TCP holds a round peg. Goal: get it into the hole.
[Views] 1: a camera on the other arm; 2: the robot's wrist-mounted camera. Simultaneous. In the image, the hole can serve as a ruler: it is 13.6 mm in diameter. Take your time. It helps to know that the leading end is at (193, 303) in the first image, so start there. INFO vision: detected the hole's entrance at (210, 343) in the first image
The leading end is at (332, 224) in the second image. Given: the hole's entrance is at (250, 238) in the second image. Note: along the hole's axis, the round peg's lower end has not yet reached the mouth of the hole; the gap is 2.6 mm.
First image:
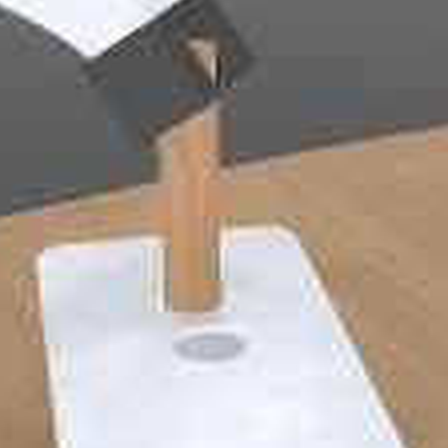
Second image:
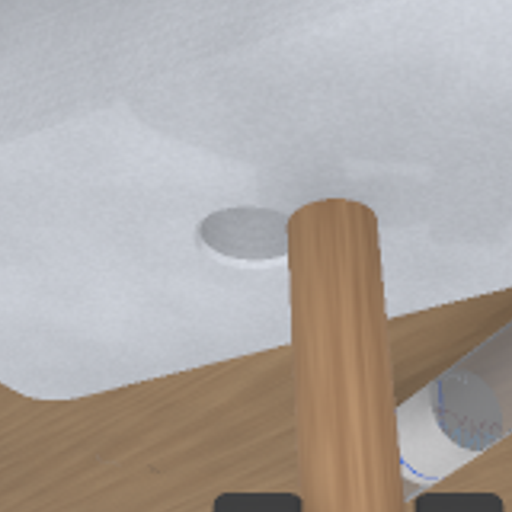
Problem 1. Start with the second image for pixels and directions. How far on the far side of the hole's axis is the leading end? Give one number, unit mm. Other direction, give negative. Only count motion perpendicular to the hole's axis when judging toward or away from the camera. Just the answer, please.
-8.2

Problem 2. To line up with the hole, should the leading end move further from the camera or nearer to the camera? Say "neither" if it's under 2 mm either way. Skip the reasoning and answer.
Further

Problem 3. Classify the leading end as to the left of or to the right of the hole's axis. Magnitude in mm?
Right, 10.5 mm

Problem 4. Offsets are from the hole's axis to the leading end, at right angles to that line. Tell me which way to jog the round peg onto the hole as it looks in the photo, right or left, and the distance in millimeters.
Left, 10.5 millimeters
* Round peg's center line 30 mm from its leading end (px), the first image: (189, 163)
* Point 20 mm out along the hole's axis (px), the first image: (207, 252)
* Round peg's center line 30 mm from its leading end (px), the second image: (347, 445)
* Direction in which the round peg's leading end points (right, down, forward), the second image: [-0.07, -0.75, 0.65]
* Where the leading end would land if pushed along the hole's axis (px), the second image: (332, 208)
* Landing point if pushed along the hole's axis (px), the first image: (193, 314)
